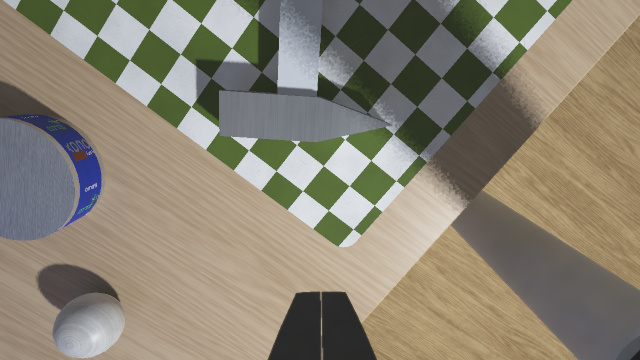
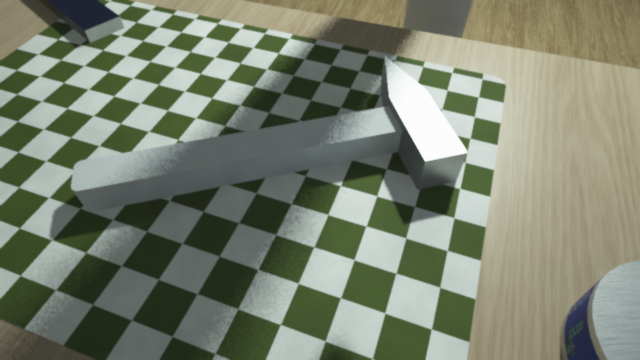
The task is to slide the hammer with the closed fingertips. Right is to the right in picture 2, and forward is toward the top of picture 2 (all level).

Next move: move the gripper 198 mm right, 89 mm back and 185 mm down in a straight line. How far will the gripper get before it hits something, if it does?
About 273 mm
